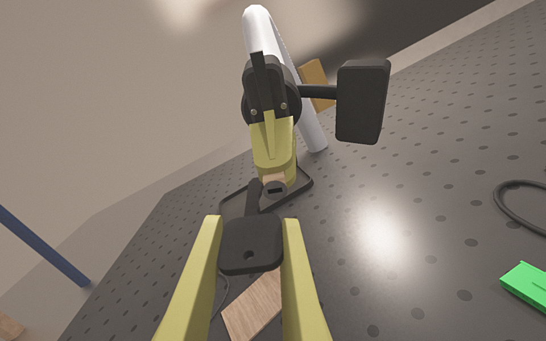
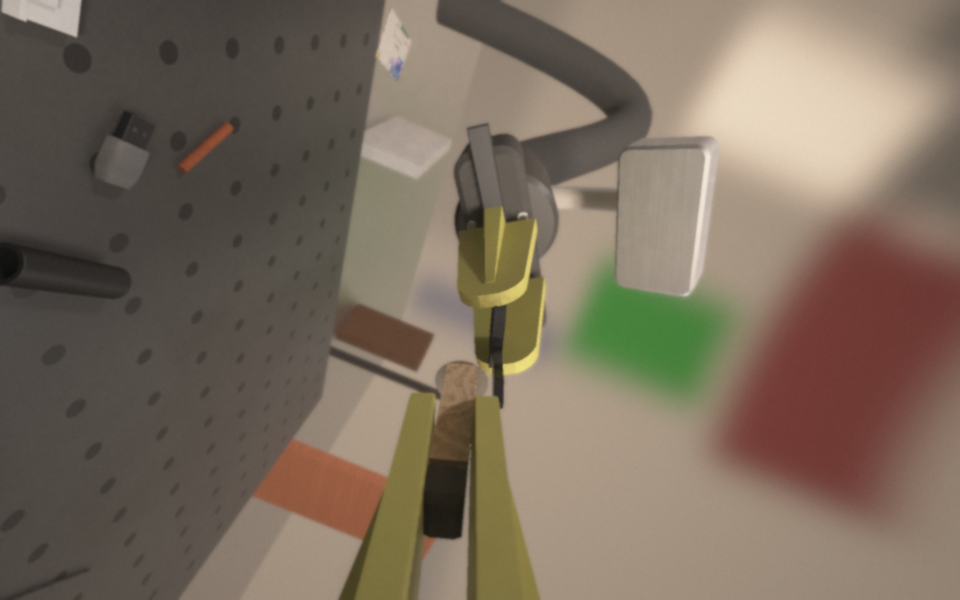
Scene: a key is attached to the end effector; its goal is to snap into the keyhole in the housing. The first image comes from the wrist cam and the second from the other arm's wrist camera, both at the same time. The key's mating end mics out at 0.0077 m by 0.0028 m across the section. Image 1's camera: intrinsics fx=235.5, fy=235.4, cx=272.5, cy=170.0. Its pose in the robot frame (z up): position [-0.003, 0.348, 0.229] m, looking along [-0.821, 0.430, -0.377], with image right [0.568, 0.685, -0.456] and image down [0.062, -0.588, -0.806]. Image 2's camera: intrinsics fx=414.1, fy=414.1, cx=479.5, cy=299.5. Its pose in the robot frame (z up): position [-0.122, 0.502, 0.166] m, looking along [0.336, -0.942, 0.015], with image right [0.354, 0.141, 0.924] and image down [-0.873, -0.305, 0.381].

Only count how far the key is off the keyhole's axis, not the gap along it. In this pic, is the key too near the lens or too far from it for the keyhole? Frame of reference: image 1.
Too near
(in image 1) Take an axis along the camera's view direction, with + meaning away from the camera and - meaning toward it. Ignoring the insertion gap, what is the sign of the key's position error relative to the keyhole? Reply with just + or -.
-
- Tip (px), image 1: (256, 179)
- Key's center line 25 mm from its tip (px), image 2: (497, 350)
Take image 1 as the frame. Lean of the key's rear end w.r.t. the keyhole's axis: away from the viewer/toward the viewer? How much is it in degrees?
1.7° away
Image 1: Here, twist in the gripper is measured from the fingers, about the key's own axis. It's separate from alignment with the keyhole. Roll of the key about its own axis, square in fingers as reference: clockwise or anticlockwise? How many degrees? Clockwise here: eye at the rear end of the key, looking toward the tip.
15.9° anticlockwise
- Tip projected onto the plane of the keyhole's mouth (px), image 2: (498, 408)
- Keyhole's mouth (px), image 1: (275, 190)
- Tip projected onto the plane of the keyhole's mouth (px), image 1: (256, 178)
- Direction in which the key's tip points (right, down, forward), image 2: [-0.03, 0.47, -0.88]
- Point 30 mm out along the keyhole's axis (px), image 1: (276, 232)
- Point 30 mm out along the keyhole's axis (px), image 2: (470, 319)
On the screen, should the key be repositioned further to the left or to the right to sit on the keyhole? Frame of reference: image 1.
It should be repositioned further to the right.
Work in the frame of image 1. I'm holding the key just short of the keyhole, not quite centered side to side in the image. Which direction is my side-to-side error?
Leftward.
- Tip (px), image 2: (498, 405)
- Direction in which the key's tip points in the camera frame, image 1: [0.00, -0.56, 0.83]
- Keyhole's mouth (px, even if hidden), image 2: (461, 382)
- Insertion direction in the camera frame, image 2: [-0.05, 0.48, -0.87]
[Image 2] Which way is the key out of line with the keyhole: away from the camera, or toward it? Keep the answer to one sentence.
It is out of line away from the camera.
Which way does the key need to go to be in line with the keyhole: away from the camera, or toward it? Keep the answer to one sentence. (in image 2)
It needs to go toward the camera.
